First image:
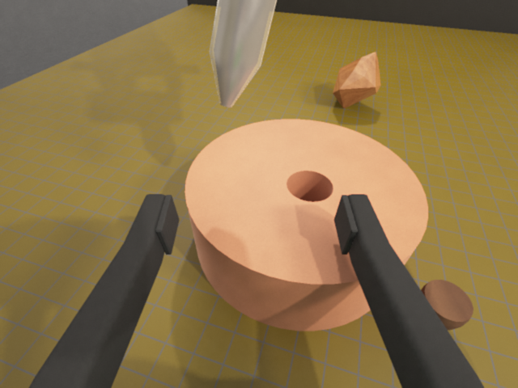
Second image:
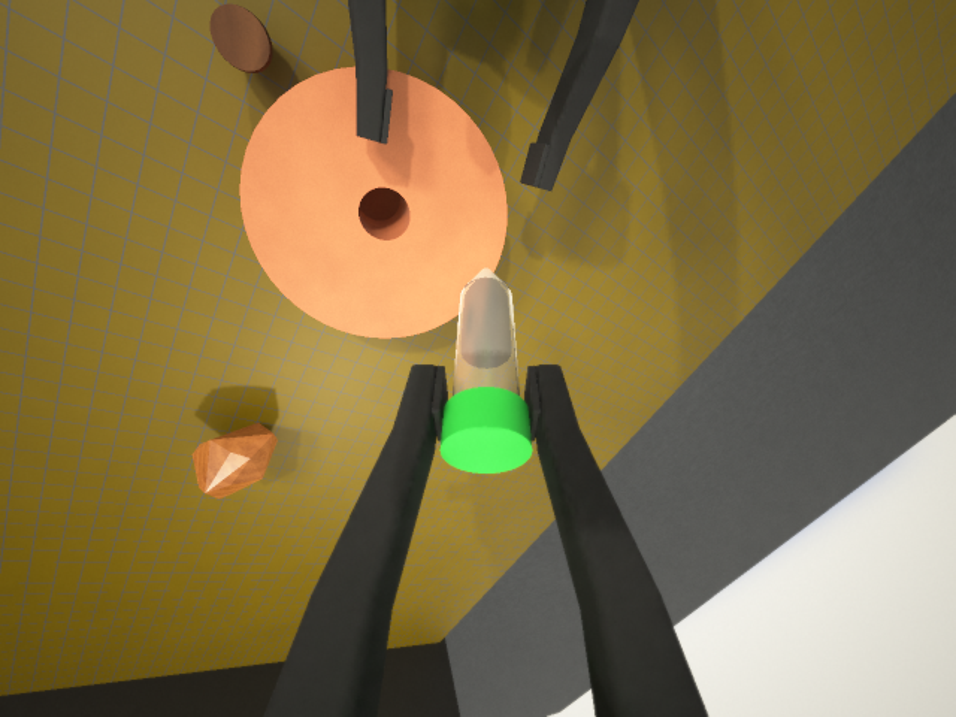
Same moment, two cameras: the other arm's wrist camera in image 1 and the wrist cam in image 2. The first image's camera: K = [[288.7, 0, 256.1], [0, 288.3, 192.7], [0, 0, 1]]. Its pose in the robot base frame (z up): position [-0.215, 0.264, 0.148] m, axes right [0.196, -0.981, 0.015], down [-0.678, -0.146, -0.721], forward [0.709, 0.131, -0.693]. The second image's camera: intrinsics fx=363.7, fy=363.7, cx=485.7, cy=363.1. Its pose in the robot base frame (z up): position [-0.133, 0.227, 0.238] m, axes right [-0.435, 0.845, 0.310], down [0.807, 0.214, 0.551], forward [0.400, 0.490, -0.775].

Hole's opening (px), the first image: [309, 185]
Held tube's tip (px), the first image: [225, 105]
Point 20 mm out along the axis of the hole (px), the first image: [315, 154]
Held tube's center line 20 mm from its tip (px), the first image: [235, 57]
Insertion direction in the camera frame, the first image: [-0.02, 0.72, 0.69]
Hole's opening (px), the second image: [384, 214]
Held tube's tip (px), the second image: [486, 273]
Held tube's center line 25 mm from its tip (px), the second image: [486, 307]
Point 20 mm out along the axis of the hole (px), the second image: [389, 225]
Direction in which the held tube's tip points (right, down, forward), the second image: [0.00, -0.73, 0.68]
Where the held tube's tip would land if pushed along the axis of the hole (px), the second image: [463, 246]
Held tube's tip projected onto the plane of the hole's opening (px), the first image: [230, 174]

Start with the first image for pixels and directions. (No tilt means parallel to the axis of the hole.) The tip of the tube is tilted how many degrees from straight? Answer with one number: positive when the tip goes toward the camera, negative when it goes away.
+17.3°

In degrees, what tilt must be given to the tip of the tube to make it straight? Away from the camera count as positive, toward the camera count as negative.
+17.3°

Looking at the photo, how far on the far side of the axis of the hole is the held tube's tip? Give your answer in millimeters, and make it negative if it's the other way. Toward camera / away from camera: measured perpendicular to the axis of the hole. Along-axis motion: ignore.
4.8

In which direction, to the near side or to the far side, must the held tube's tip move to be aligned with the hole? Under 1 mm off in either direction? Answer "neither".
Near side

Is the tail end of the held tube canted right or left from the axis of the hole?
Right
